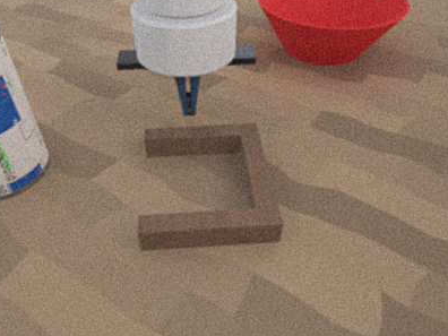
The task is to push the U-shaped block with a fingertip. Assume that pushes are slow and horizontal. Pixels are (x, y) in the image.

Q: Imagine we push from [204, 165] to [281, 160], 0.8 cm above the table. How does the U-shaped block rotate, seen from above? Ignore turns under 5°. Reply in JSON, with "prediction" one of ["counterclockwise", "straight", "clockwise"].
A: {"prediction": "clockwise"}
